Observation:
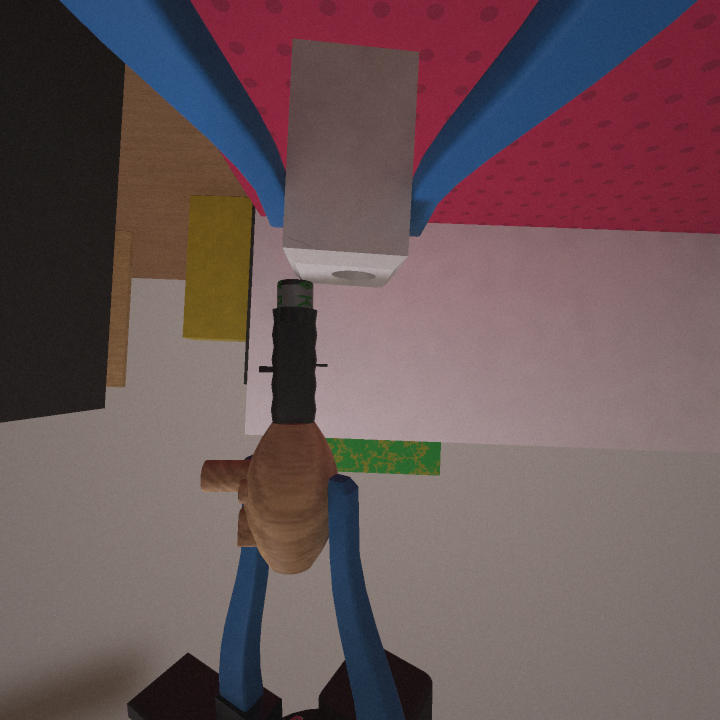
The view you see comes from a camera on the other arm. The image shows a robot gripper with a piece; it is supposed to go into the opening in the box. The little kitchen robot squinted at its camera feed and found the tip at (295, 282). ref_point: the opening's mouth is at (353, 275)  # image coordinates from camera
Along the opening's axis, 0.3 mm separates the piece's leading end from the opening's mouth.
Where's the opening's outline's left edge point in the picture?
(331, 273)
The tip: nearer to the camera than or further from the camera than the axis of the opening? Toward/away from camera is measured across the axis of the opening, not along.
further
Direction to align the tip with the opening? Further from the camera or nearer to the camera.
nearer
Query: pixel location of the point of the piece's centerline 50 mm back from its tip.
(292, 495)
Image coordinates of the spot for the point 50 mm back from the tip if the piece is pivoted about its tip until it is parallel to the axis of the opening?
(285, 492)
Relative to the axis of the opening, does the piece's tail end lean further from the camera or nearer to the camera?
nearer
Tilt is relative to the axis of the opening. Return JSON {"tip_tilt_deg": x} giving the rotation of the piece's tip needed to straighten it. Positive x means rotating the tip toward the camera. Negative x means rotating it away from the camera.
{"tip_tilt_deg": 2}
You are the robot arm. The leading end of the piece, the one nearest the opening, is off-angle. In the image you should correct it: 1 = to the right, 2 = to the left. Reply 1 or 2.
1
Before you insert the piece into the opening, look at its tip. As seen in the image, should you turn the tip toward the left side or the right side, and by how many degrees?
The right side, 2 degrees
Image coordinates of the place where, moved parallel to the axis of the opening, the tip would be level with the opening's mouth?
(295, 281)
